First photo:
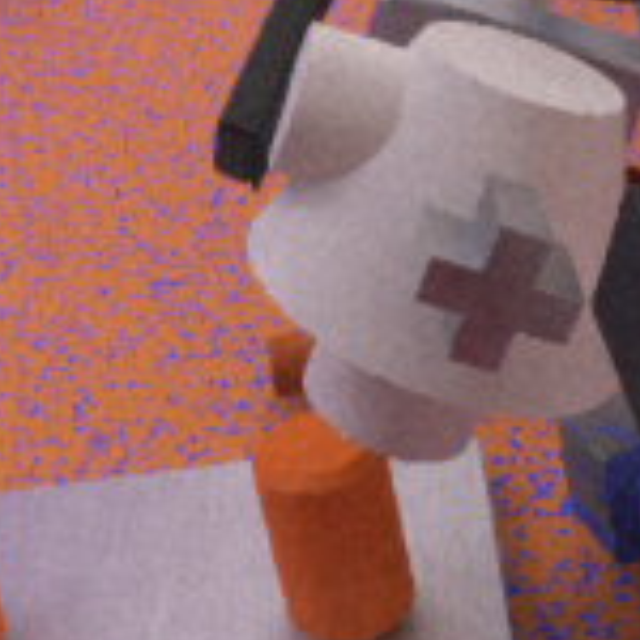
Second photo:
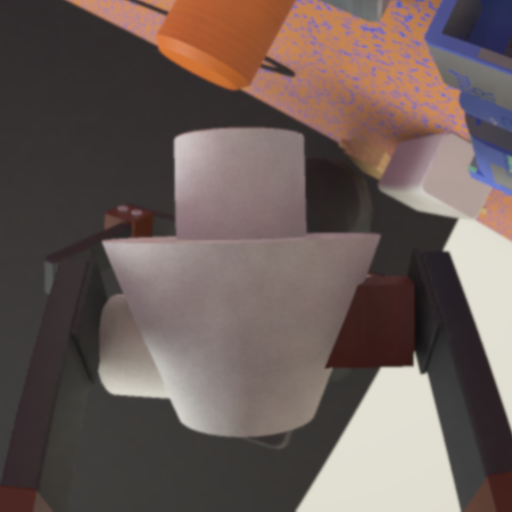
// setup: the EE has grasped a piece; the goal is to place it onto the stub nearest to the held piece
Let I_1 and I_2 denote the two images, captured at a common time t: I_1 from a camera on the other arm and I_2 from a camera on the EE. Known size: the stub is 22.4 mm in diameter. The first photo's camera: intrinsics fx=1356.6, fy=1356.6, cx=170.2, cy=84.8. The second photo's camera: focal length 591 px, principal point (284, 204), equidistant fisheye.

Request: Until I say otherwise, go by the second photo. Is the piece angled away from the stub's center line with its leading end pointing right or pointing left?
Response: Left
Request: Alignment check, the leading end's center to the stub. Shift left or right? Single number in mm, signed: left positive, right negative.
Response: 14.4
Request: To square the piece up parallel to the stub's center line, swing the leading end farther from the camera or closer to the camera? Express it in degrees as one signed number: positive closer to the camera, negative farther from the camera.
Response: 8
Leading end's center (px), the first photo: (386, 406)
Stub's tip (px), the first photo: (315, 441)
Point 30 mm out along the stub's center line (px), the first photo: (278, 278)
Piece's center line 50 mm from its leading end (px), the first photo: (499, 123)
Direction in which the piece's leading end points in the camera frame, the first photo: [-0.26, 0.89, 0.37]
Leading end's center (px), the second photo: (239, 137)
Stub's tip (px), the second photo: (198, 69)
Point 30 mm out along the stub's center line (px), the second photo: (131, 198)
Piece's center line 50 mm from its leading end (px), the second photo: (245, 372)
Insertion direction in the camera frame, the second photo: [0.46, -0.89, -0.01]
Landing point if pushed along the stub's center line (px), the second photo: (258, 101)
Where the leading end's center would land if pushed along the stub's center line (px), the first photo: (395, 453)
